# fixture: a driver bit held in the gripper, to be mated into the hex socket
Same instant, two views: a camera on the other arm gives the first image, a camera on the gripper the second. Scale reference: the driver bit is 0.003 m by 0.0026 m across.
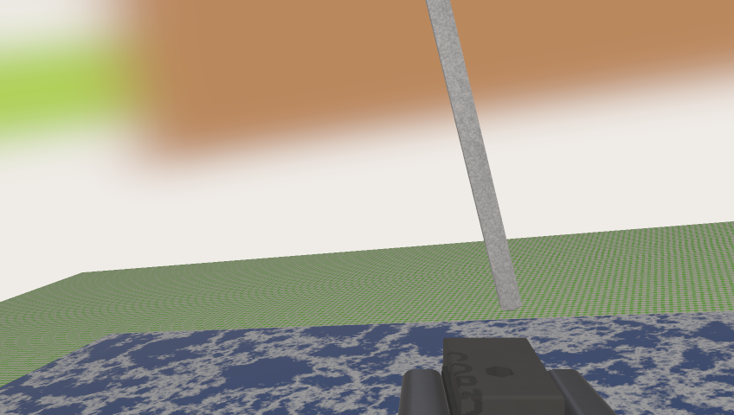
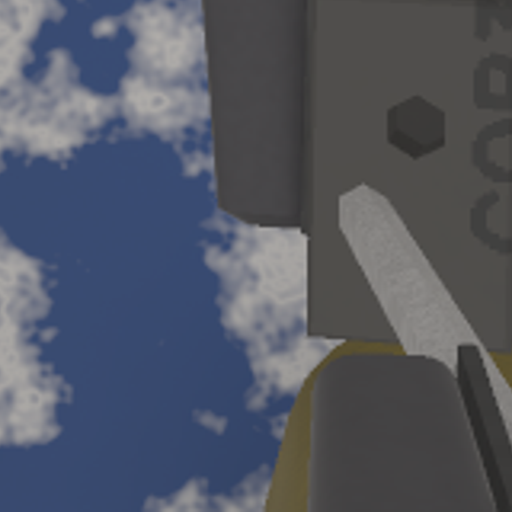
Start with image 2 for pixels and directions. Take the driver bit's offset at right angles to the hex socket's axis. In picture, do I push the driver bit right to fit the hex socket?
Yes

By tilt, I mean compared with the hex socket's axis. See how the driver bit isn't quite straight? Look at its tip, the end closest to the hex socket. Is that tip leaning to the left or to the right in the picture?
Left

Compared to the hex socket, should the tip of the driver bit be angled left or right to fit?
Right.

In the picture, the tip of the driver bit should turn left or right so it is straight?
right

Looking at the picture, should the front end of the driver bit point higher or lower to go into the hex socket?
higher

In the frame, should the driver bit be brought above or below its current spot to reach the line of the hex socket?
Above

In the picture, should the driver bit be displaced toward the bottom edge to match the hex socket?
No

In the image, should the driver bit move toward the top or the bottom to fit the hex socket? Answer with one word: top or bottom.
top
